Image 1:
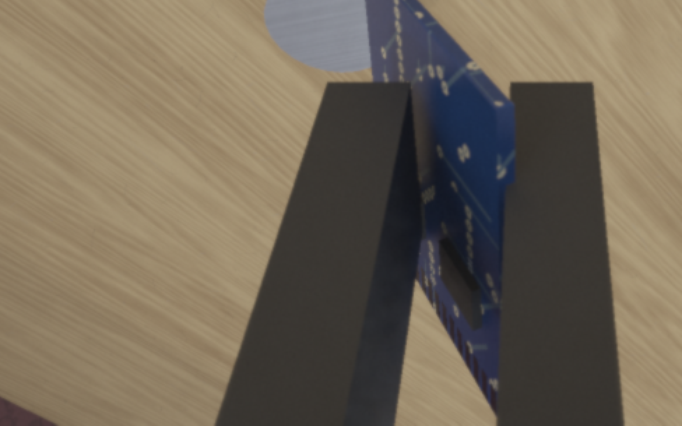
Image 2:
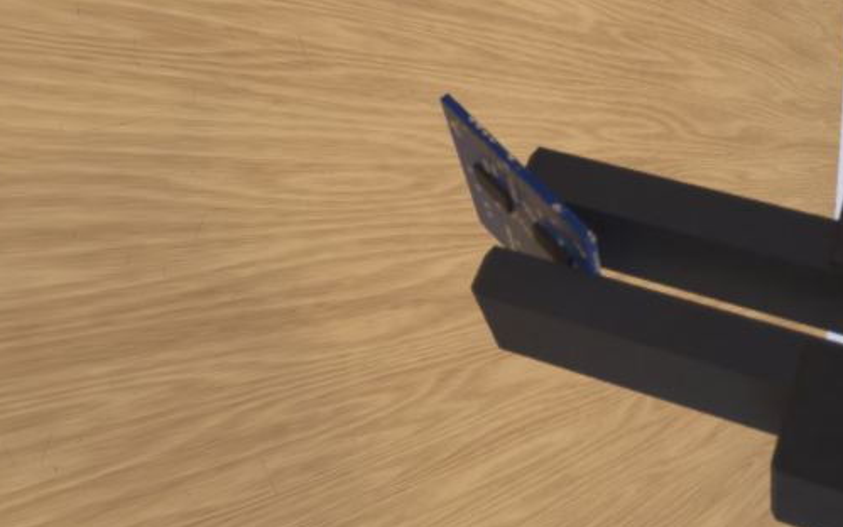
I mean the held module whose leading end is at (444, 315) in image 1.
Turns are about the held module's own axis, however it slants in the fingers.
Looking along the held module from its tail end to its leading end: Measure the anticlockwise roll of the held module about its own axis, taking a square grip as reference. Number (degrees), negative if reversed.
+28
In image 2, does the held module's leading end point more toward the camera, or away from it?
Toward
